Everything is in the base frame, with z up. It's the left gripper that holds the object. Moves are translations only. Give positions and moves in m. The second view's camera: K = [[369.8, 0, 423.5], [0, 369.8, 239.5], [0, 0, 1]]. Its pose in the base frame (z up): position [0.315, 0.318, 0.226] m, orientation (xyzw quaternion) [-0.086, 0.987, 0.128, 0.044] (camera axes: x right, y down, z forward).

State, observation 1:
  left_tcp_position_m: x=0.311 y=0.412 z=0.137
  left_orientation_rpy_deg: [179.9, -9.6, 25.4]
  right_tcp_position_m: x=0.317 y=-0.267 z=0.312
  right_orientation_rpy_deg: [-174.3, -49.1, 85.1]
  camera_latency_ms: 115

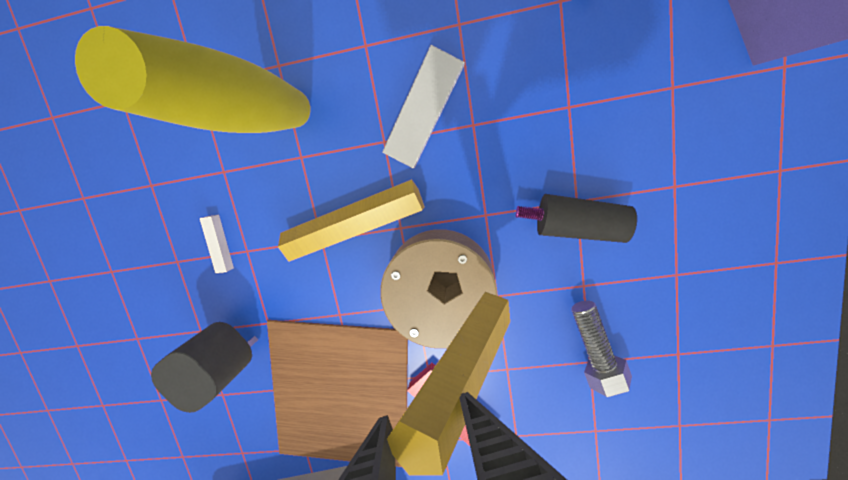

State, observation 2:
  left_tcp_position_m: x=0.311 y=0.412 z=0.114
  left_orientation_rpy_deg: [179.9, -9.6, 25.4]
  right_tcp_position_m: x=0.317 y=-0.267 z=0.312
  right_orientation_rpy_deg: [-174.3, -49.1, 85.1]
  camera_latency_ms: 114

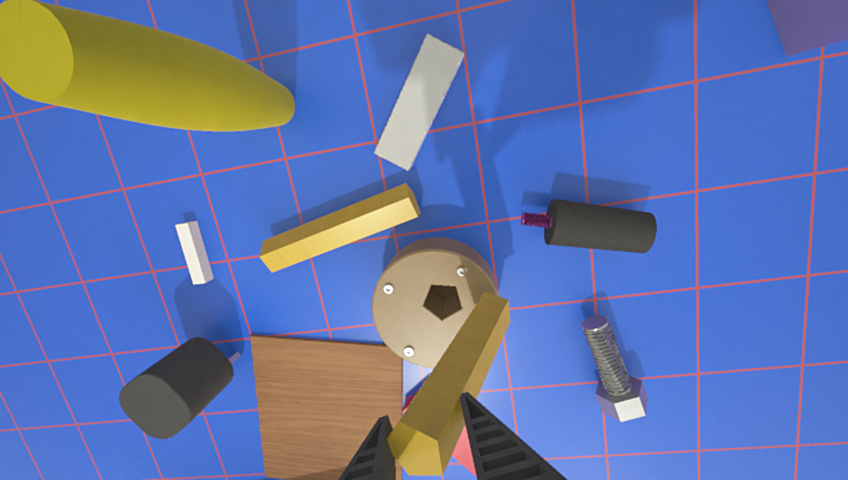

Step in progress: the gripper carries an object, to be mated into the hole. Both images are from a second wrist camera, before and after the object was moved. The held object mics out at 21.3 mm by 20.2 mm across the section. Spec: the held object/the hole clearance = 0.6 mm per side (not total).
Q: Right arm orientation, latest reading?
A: [-174.3, -49.1, 85.1]

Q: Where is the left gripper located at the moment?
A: x=0.311 y=0.412 z=0.114

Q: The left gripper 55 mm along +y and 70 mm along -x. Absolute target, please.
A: x=0.241 y=0.467 z=0.114

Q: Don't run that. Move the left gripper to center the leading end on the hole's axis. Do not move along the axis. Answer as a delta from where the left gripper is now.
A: x=0.028 y=0.004 z=0.000
